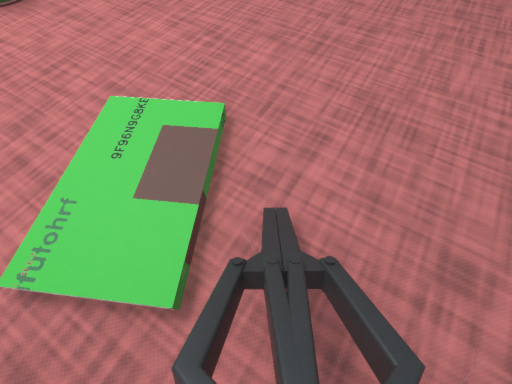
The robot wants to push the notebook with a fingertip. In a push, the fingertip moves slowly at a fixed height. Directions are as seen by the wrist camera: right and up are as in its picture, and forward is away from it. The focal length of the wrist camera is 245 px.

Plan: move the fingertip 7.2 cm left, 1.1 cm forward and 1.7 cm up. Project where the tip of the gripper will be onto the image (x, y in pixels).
(170, 188)

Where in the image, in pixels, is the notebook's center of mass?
(137, 180)

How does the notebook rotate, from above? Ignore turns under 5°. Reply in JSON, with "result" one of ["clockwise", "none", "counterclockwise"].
{"result": "none"}

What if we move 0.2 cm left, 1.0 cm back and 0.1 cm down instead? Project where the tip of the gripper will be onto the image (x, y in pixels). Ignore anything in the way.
(273, 216)
